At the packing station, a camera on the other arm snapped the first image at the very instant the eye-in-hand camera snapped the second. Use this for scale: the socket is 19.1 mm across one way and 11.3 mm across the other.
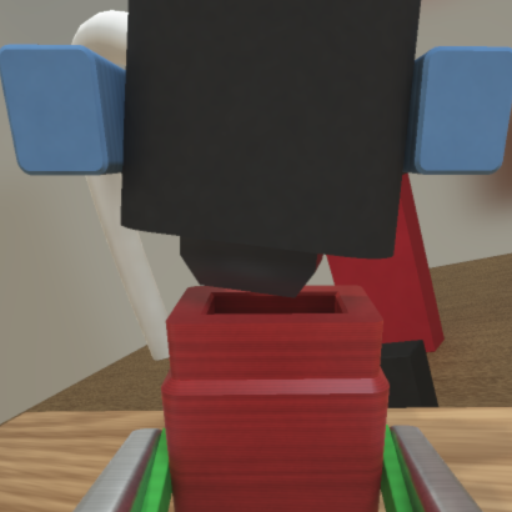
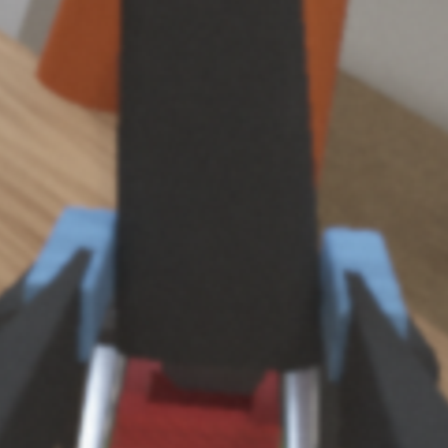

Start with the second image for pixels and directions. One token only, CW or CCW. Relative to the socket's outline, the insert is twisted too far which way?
CW

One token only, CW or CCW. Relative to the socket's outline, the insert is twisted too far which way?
CW

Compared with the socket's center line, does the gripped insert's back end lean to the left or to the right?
left

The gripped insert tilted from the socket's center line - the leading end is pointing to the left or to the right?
right

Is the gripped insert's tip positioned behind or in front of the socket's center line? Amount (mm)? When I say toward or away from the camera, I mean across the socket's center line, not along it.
0.4 mm in front

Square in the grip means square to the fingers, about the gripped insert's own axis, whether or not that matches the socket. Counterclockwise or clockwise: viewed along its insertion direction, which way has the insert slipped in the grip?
It has slipped clockwise in the grip.
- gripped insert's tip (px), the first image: [253, 285]
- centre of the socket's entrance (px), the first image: [274, 301]
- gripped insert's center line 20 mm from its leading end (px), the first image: [263, 134]
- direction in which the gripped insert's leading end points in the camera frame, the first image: [-0.10, 0.91, 0.40]
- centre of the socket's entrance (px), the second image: [201, 390]
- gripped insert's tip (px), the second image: [219, 381]
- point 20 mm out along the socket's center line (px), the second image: [209, 291]
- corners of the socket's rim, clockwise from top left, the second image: [151, 371], [253, 380], [253, 410], [146, 401]
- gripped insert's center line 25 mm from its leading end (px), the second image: [216, 253]
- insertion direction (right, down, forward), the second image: [-0.08, 0.94, 0.34]
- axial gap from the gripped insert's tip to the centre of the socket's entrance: 2.4 mm
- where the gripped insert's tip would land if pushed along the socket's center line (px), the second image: [218, 393]
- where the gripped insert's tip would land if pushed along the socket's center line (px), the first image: [253, 301]

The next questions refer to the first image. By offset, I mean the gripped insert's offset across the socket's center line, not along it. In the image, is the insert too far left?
Yes

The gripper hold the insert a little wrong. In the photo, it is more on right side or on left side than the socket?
Left side
